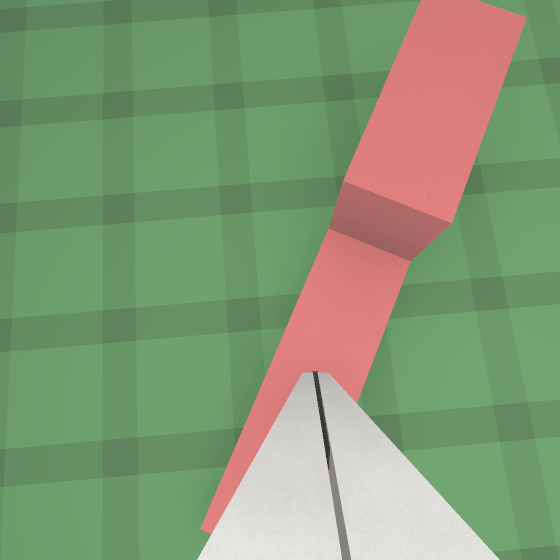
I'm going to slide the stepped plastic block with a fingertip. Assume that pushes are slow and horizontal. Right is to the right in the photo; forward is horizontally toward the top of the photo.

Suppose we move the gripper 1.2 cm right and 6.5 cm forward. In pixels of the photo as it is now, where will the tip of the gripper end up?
[346, 183]

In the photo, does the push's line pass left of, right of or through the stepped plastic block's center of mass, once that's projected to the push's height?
Left of it

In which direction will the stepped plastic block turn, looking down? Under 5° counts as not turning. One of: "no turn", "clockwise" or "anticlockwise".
clockwise
